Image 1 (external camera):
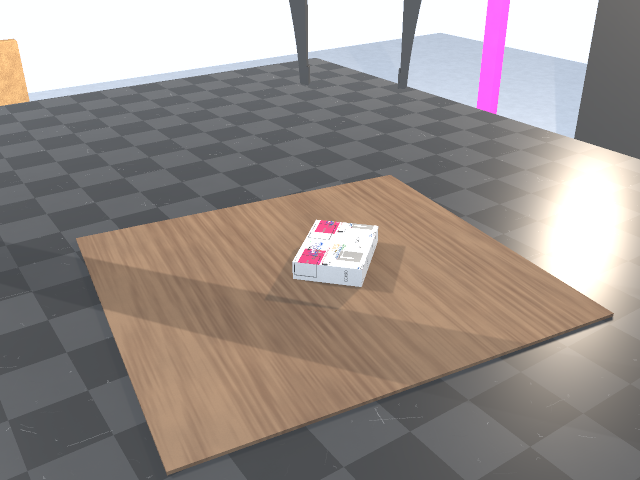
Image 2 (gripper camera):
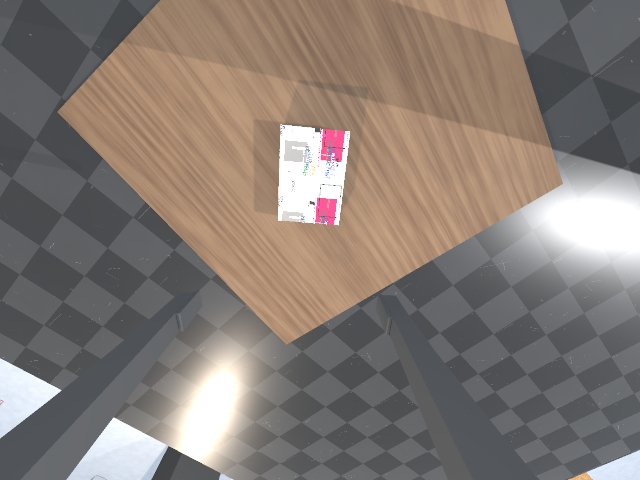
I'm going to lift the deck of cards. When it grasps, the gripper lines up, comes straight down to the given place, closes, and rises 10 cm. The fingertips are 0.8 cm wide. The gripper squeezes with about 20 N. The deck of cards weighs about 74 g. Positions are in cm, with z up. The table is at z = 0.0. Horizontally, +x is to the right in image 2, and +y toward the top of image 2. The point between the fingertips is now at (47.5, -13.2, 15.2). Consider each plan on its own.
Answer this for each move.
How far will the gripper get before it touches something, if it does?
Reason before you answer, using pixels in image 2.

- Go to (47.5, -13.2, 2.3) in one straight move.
Path of the gripper's tip: (290, 299) to (304, 221)
Height above the table: 15.2 cm to 2.3 cm
Nothing is in the way.
Answer: All the way

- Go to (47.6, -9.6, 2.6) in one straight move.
Path of the gripper's tip: (290, 299) to (304, 183)
Height above the table: 15.2 cm to 2.6 cm
Nothing is in the way.
Answer: All the way

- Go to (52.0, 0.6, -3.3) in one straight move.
Path of the gripper's tip: (290, 299) to (348, 73)
Height above the table: 15.2 cm to -3.3 cm
After 19.4 cm, a finger hits the table at (388, 89).
Answer: About 19.4 cm
